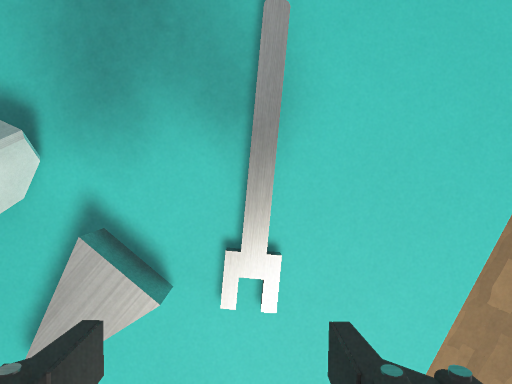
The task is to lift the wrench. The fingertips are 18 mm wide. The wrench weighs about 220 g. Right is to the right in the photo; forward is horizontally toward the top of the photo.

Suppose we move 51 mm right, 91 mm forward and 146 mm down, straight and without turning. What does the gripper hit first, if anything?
The table

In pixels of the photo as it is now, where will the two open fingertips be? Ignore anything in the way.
(257, 123) and (352, 125)

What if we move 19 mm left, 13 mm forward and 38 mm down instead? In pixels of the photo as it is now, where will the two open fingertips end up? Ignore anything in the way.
(98, 272) and (264, 273)

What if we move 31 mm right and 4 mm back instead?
(205, 358) and (426, 359)

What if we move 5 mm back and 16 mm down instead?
(123, 337) and (317, 338)

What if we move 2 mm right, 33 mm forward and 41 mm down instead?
(148, 222) and (311, 224)

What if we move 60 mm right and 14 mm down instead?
(290, 326) and (485, 327)
